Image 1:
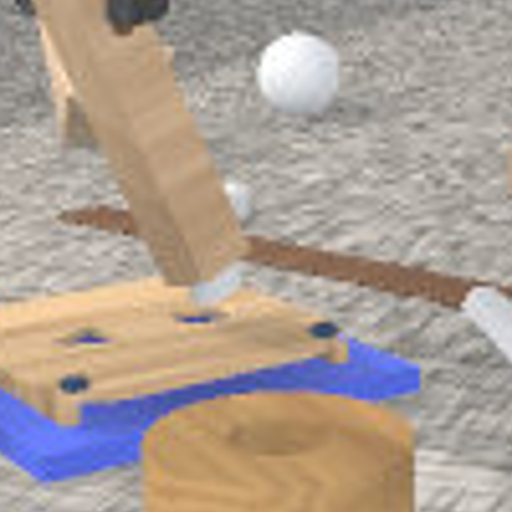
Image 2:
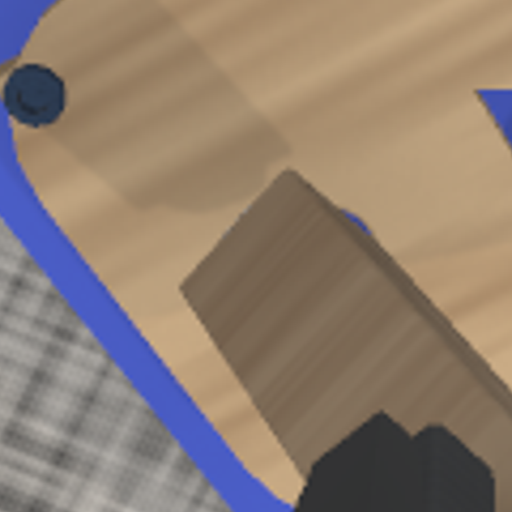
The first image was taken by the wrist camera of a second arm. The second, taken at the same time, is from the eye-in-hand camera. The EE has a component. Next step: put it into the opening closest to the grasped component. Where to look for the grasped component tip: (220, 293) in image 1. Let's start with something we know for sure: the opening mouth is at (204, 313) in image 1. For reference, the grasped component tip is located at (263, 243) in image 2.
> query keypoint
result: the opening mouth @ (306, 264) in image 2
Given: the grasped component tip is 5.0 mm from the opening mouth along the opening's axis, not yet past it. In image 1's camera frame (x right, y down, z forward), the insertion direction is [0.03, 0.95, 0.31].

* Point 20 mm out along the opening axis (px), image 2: (292, 390)
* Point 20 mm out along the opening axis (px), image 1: (200, 206)
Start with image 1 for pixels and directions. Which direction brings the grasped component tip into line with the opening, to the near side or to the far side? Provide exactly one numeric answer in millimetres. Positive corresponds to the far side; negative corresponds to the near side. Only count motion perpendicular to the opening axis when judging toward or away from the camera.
5
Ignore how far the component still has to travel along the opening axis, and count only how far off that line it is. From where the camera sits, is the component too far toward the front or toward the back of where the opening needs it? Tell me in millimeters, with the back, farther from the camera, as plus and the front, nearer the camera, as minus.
-5 mm
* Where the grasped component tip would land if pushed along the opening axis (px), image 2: (267, 215)
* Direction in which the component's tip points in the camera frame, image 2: [-0.40, -0.47, 0.79]
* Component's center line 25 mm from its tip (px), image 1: (163, 168)
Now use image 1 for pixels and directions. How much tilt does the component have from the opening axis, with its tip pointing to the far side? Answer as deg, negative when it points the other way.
4
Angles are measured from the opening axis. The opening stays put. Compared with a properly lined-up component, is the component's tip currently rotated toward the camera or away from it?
The tip is rotated 4° away from the camera.
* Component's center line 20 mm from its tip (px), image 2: (344, 348)
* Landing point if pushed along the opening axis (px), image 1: (221, 320)
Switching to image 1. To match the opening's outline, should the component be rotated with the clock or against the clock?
with
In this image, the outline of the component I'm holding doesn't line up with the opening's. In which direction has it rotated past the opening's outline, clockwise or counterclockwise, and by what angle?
Counterclockwise, 13°.
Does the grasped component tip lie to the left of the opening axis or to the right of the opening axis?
Right
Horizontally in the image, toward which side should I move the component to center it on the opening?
The left.
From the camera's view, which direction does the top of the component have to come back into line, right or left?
Right
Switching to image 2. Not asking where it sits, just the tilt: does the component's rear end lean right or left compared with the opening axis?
Right
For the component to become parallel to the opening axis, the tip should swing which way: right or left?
Right
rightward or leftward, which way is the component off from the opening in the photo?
leftward
